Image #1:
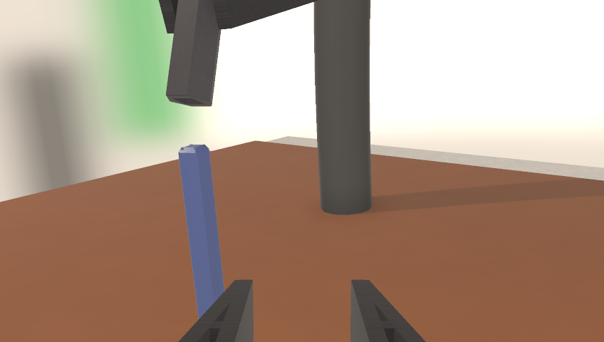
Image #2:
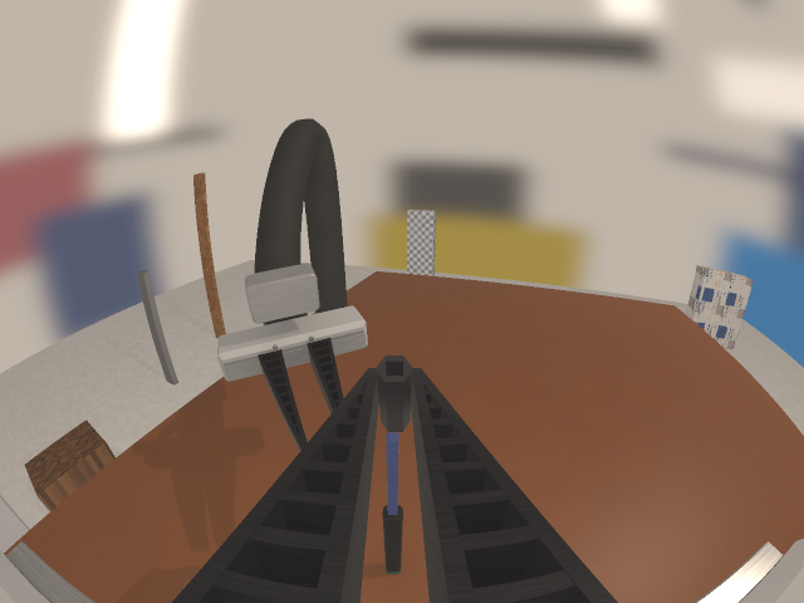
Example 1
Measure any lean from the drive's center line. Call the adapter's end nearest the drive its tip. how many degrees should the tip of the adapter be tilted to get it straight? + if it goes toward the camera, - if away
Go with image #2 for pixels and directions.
+22°
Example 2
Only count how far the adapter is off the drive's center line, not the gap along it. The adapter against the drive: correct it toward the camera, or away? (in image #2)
away
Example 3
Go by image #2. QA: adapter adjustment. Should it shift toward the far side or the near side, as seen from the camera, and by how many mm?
Far side, 3 mm
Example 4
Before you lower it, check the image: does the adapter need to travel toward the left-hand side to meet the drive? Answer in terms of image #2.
Yes
